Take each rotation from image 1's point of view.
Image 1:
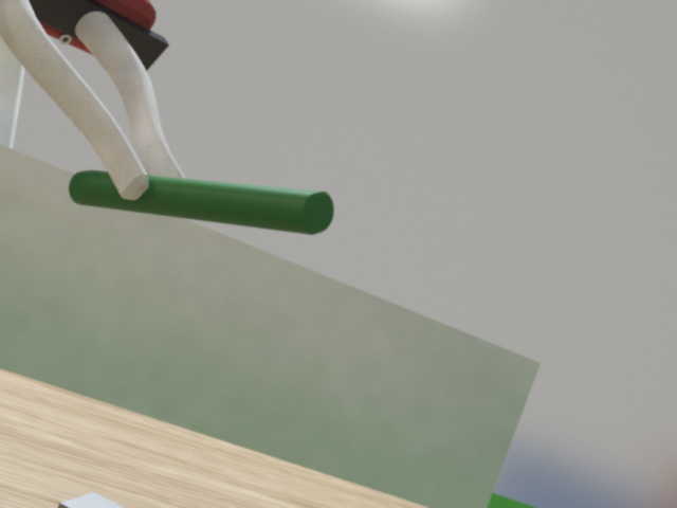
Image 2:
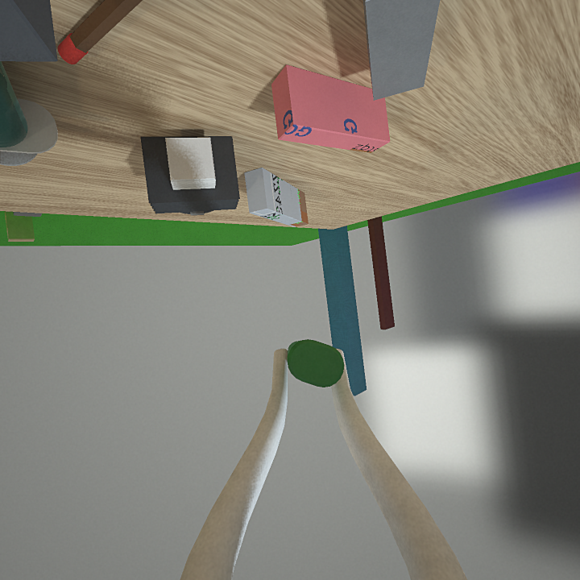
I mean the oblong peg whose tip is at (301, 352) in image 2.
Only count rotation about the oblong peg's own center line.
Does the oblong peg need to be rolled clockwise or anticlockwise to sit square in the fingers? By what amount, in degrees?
Clockwise, 18 degrees
